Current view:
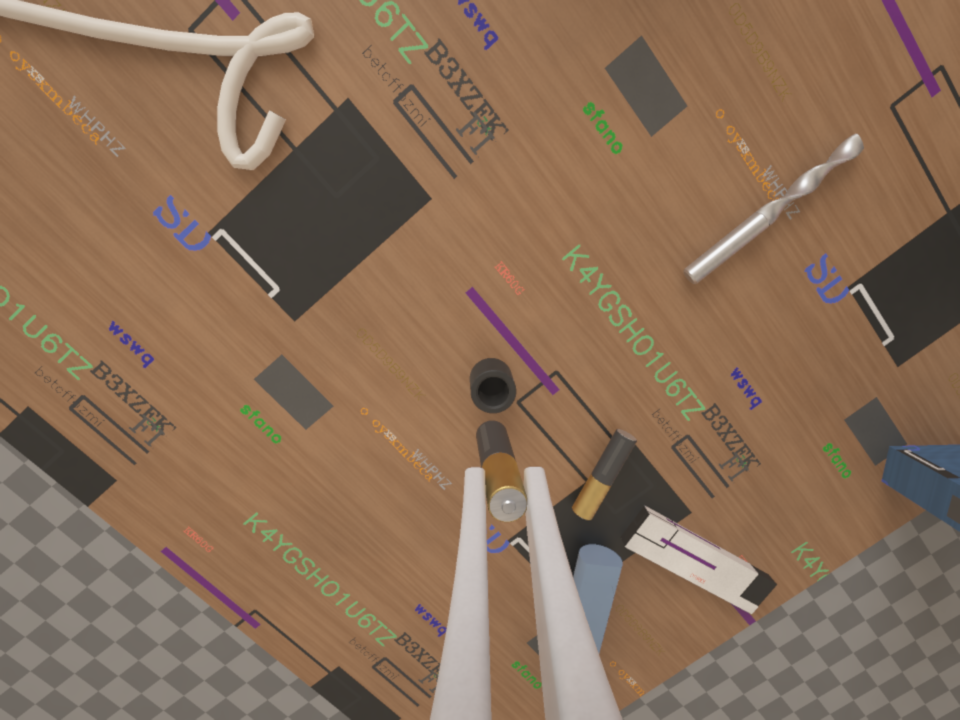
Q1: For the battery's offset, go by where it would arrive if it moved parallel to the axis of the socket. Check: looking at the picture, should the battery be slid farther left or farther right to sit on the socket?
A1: Farther right
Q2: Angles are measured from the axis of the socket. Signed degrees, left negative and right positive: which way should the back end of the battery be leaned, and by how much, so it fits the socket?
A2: -2°
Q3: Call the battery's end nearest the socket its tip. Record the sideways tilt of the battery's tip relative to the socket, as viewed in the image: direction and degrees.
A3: Left, 2°
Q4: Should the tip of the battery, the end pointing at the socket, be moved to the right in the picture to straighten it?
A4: Yes
